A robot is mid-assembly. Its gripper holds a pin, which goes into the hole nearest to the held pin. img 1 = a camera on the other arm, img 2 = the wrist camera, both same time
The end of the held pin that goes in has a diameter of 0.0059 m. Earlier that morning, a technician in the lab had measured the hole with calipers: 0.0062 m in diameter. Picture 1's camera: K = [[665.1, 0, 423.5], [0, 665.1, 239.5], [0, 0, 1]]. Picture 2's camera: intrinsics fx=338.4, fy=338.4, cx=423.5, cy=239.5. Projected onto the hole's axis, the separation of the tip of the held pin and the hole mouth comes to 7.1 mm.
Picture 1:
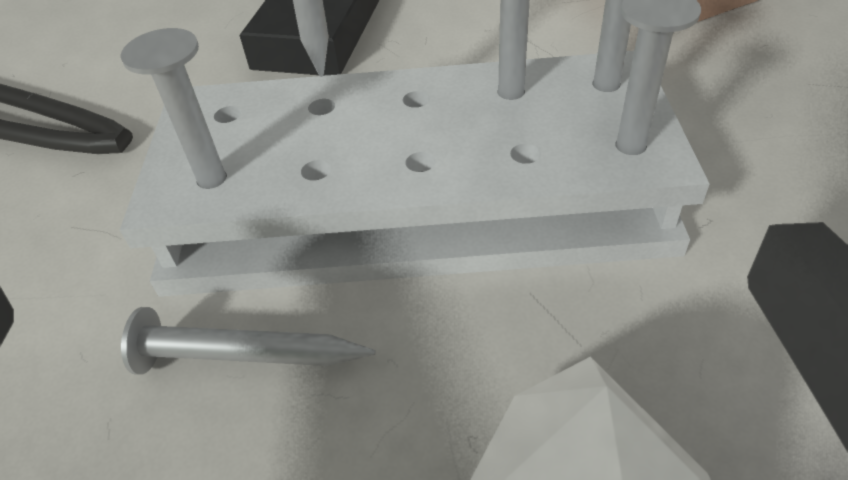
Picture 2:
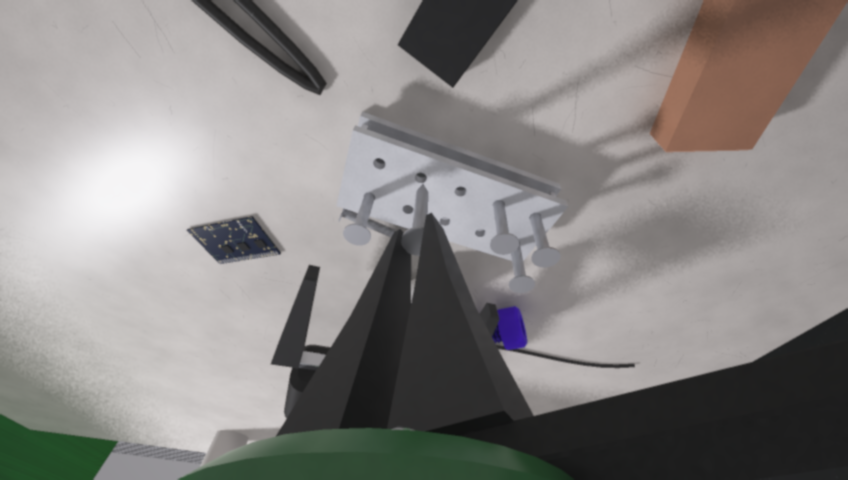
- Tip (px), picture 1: [321, 75]
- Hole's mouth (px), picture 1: [321, 106]
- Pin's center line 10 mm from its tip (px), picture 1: [313, 32]
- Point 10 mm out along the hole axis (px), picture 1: [313, 68]
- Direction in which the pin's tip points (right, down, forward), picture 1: [0.06, 0.75, 0.66]
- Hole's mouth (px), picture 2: [420, 178]
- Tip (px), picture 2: [422, 184]
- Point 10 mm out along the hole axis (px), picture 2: [419, 189]
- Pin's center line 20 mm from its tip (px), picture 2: [421, 206]
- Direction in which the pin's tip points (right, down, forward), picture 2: [0.03, -0.60, 0.80]
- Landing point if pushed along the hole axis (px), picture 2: [424, 176]
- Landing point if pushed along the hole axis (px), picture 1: [327, 102]
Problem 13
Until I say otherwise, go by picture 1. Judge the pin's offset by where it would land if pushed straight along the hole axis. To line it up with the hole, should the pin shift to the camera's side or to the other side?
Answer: the camera's side
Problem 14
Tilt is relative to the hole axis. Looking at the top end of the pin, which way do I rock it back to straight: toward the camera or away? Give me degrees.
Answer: Toward the camera, 6°
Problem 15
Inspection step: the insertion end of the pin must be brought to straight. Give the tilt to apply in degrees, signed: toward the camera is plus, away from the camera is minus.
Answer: -6°
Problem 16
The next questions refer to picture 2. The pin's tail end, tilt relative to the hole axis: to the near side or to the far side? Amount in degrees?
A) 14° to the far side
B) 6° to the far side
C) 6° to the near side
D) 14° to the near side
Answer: C
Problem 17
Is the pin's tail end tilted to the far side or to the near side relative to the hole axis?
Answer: Near side
